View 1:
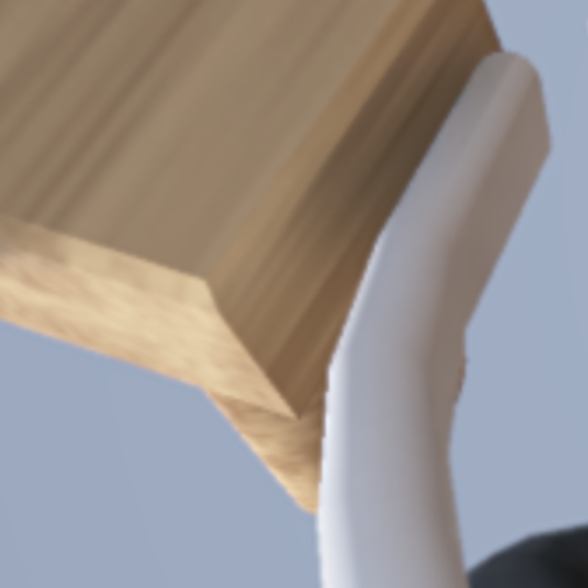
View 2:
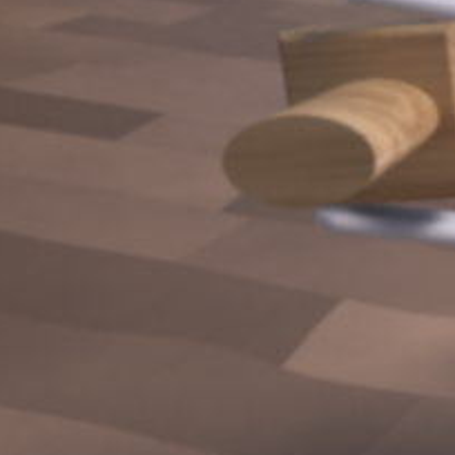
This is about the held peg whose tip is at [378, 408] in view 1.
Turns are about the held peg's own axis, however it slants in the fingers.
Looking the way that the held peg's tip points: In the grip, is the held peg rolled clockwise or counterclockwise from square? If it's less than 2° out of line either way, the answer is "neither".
clockwise
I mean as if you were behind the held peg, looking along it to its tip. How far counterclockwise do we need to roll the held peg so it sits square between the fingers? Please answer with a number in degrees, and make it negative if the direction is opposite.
16
